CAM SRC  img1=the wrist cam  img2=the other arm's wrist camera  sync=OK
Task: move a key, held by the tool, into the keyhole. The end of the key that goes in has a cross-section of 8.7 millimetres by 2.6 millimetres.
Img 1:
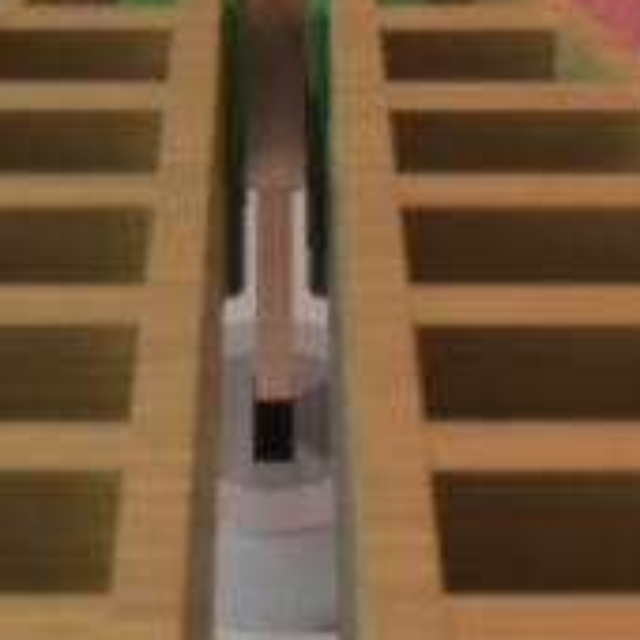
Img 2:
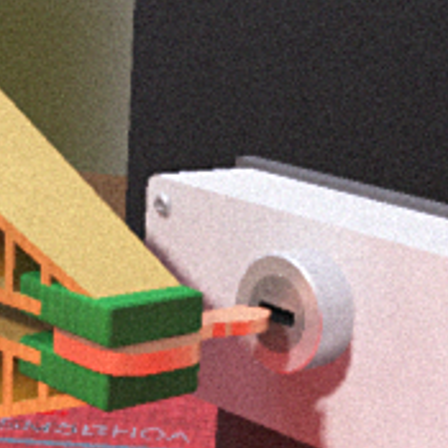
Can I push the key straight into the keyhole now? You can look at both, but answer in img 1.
Yes. It's lined up and straight, so guide it straight in.
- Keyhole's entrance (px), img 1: (273, 417)
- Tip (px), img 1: (273, 387)
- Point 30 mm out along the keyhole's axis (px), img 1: (273, 73)
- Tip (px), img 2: (265, 316)
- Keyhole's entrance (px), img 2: (276, 314)
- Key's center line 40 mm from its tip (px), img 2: (94, 348)
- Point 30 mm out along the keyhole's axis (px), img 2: (154, 336)
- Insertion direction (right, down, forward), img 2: [0.67, -0.22, 0.71]
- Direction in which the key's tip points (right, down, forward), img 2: [0.67, -0.22, 0.71]
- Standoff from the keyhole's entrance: 0.29 cm
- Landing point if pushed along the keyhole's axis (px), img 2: (276, 314)
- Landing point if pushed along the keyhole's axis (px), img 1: (273, 417)
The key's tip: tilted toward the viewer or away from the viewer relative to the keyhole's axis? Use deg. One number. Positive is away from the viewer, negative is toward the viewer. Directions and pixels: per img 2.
-0.4
